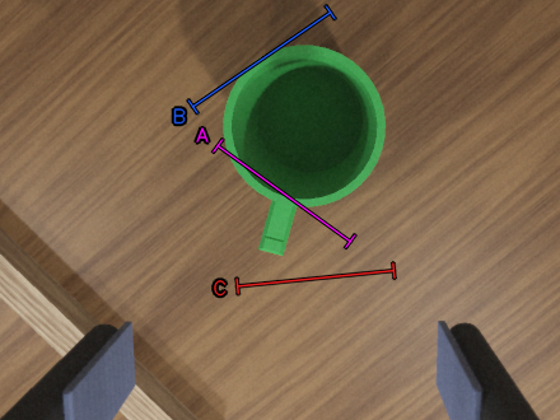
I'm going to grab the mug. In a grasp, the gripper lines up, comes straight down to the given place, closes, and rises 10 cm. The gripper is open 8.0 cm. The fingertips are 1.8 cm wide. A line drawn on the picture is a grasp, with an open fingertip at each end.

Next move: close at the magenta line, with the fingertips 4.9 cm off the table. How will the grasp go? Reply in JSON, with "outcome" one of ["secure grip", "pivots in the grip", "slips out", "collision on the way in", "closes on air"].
{"outcome": "secure grip"}
